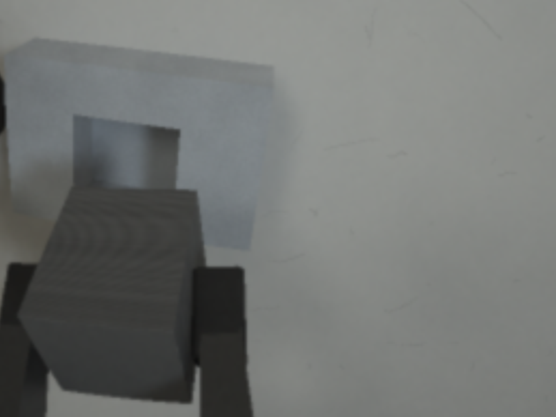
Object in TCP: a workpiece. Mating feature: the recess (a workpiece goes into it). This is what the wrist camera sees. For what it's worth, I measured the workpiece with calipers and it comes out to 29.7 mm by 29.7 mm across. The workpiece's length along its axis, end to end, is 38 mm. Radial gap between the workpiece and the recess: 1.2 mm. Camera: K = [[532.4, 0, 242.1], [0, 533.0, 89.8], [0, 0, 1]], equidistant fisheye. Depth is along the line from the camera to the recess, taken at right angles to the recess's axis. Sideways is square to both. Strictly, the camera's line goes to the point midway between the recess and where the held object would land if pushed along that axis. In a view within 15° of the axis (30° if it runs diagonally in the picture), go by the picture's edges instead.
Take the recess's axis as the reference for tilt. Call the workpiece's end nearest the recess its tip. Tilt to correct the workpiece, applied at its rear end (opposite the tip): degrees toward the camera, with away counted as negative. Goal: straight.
11°
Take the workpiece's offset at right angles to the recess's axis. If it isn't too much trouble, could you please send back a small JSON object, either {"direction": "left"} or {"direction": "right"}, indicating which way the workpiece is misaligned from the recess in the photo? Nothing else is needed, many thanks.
{"direction": "right"}
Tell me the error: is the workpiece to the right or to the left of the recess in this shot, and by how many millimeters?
To the right, 11.6 millimeters
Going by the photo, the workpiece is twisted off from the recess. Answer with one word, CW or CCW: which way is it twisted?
CCW
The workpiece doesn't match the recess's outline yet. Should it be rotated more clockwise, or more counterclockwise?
It should be rotated more clockwise.
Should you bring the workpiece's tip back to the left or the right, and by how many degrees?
The right, 6°
